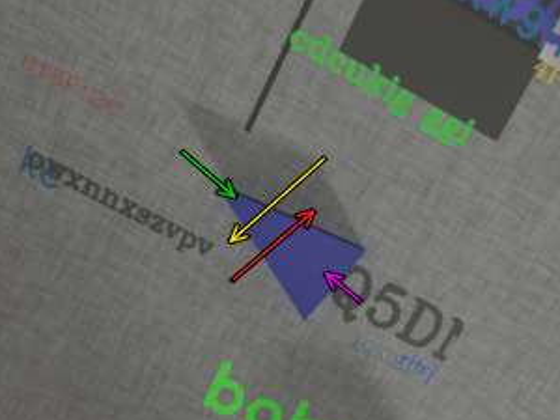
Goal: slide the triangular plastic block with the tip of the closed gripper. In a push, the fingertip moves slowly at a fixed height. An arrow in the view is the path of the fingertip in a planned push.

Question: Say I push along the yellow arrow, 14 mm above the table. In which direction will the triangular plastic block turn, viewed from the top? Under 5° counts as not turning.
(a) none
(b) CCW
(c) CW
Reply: b
